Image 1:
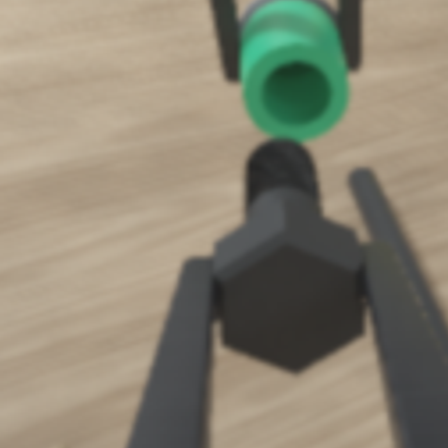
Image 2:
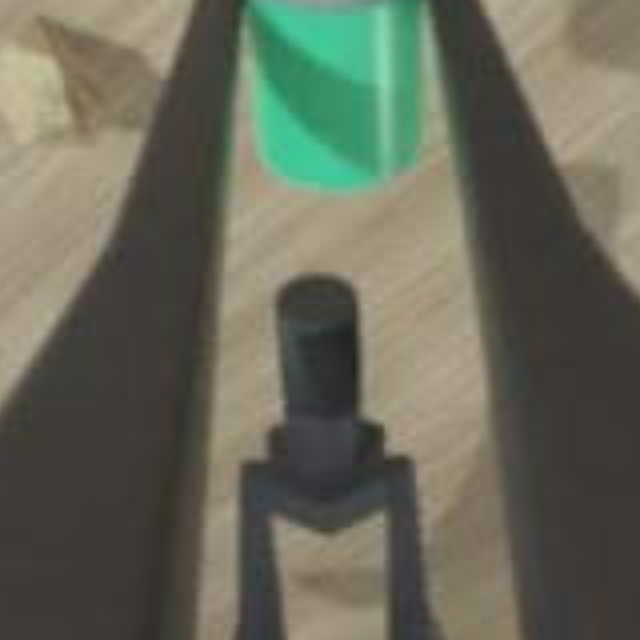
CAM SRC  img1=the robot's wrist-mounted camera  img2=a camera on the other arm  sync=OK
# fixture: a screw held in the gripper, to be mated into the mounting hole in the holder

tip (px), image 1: x=280, y=169
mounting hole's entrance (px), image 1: x=296, y=93
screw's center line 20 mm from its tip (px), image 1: x=284, y=222
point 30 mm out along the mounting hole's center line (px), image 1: x=305, y=166
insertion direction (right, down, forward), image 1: [0.03, -0.42, 0.91]
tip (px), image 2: x=316, y=298
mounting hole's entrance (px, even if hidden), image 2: x=340, y=135
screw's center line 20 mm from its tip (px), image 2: x=322, y=392
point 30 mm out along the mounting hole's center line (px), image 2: x=347, y=295
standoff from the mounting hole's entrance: 30 mm
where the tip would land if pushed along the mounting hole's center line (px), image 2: x=306, y=137
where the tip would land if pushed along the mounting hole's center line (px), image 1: x=274, y=95
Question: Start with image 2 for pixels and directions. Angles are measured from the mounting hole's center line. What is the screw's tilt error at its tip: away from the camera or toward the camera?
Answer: The tip is off by 4.5° away from the camera.
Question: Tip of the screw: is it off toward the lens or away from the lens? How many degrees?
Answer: Away from the lens, 4.5°
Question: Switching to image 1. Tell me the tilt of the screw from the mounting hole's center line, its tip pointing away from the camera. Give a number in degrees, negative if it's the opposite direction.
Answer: 4.5
